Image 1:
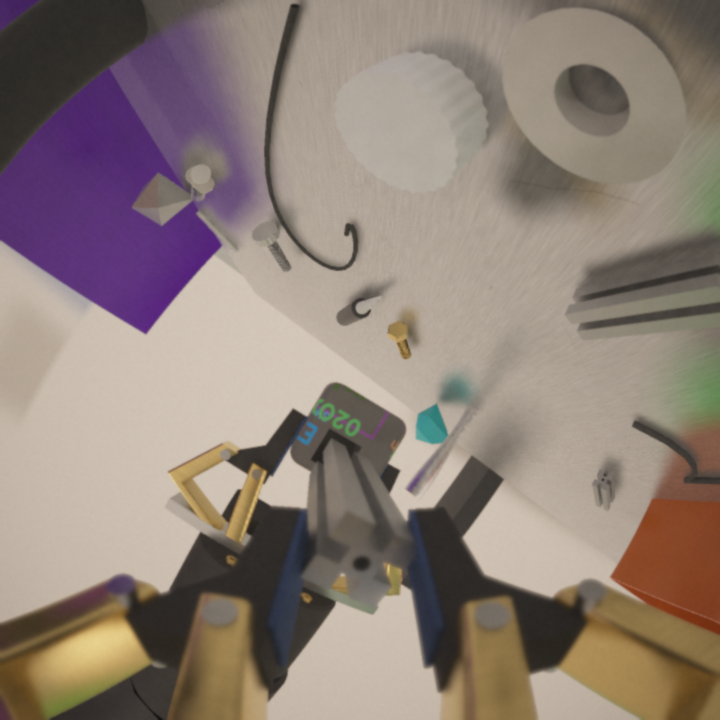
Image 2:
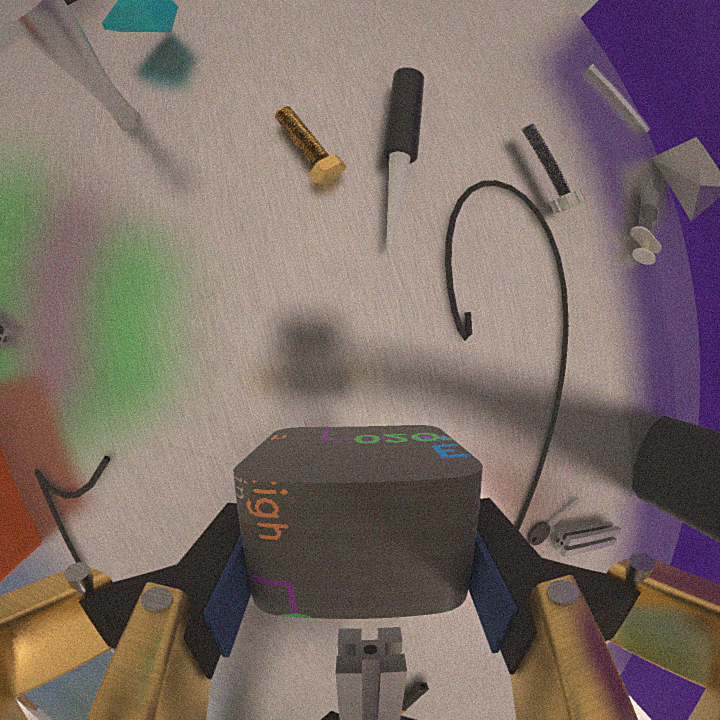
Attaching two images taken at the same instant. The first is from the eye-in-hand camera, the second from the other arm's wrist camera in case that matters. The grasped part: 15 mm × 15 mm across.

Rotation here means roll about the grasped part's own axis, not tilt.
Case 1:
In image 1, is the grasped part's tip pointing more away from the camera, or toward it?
away

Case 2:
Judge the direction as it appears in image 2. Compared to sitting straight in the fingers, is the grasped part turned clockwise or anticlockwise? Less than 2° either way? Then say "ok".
anticlockwise
